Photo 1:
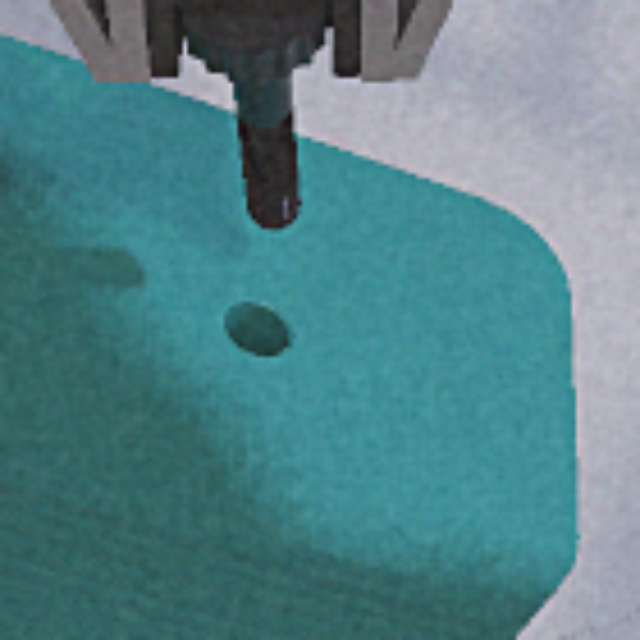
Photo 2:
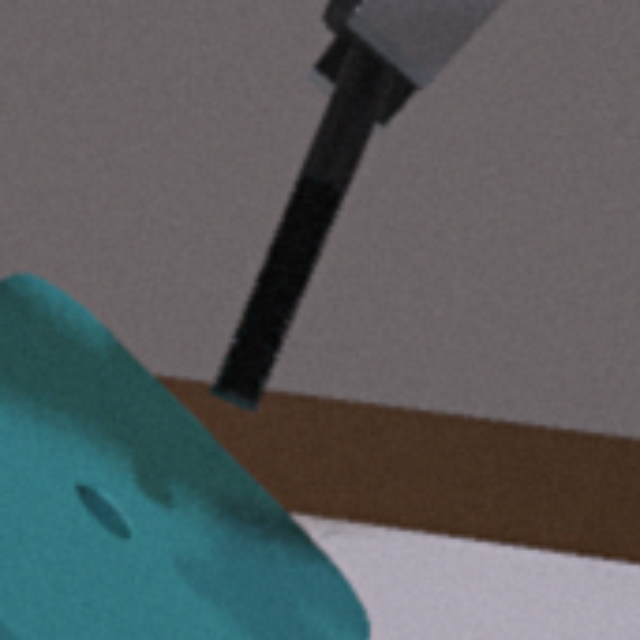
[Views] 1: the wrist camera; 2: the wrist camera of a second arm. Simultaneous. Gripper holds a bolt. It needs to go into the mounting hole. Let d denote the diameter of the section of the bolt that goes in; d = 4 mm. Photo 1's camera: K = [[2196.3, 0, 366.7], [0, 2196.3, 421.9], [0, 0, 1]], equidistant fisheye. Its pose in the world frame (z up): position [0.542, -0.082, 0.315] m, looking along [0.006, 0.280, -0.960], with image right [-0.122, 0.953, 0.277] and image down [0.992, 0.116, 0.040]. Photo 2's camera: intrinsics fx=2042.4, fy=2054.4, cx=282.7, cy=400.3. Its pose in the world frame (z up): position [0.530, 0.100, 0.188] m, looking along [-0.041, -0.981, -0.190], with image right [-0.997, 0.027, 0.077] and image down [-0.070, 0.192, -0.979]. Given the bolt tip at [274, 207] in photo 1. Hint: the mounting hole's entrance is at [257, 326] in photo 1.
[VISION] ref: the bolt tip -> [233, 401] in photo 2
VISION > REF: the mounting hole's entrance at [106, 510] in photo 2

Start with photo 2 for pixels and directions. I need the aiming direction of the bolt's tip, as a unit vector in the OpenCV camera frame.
[-0.38, 0.92, -0.14]
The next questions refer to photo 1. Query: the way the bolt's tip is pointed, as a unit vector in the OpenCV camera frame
[0.00, 0.31, 0.95]
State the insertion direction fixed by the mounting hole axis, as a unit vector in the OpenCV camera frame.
[-0.40, 0.59, 0.70]
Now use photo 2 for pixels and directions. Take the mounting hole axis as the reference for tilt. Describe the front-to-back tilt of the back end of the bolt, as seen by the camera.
Leaning away from the camera
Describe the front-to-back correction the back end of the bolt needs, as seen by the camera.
Leaning toward the camera
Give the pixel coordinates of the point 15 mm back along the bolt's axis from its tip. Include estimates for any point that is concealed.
[310, 212]
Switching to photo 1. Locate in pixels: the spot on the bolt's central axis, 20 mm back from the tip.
[262, 82]
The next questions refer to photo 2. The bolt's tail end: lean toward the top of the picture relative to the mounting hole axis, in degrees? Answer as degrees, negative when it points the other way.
23
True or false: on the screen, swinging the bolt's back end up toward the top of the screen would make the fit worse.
True
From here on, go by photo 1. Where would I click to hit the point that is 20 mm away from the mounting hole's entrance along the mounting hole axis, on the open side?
[360, 151]
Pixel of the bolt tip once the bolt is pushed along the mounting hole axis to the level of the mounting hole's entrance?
[218, 306]
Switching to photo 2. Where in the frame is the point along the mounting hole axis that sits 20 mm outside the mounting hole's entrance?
[300, 318]
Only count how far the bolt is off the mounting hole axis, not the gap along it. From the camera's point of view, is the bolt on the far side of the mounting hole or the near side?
The far side
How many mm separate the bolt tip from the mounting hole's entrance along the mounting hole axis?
11.5 mm
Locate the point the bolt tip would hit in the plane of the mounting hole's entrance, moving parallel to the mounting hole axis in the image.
[124, 508]
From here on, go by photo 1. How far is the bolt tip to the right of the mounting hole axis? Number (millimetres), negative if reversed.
-3.4
